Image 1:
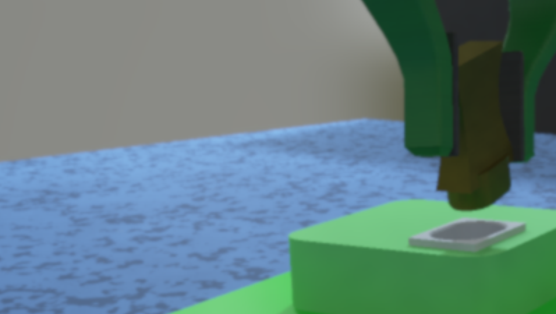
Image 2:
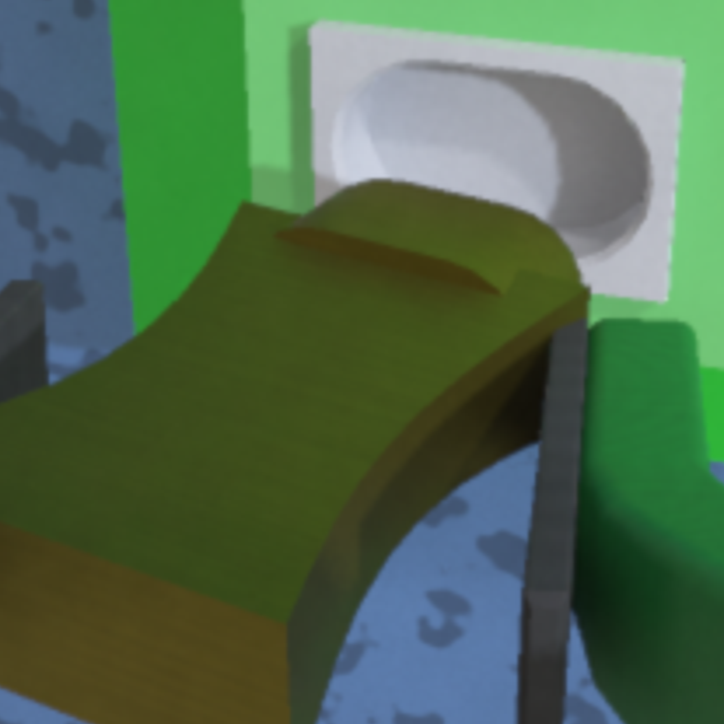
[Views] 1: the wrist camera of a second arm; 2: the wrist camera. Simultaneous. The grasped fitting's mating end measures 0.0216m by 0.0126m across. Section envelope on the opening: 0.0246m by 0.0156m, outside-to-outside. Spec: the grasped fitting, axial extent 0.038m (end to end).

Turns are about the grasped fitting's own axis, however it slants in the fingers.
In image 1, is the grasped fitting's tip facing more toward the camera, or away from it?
away

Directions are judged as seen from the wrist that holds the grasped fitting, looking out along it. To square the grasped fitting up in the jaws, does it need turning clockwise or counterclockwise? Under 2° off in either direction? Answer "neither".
neither
